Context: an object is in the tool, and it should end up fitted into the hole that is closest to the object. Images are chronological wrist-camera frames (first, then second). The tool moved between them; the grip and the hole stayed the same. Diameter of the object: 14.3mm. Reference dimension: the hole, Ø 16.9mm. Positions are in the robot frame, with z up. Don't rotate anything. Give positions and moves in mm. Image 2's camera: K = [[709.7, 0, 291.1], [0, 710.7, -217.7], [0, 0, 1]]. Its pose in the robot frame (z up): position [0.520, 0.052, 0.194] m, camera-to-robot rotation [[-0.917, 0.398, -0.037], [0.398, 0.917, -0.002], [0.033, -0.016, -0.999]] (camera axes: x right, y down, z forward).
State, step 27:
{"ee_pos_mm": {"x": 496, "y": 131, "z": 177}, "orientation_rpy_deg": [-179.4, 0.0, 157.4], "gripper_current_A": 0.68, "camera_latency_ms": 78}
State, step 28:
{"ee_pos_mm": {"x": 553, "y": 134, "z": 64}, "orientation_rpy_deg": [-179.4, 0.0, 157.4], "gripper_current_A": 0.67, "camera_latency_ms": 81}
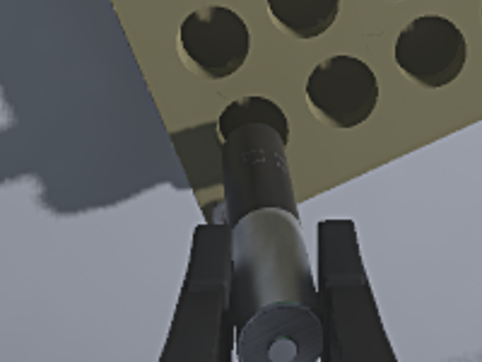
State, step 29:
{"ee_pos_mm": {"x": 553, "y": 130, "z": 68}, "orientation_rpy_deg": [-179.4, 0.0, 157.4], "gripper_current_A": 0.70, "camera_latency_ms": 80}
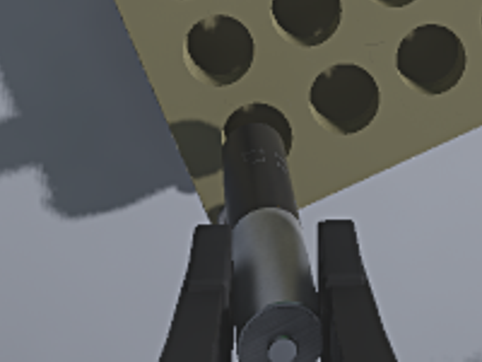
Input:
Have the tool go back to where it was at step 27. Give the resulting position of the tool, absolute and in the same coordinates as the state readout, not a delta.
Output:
{"x": 496, "y": 131, "z": 177}
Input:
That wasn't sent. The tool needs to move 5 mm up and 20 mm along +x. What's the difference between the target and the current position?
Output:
{"x": 20, "y": 0, "z": 5}
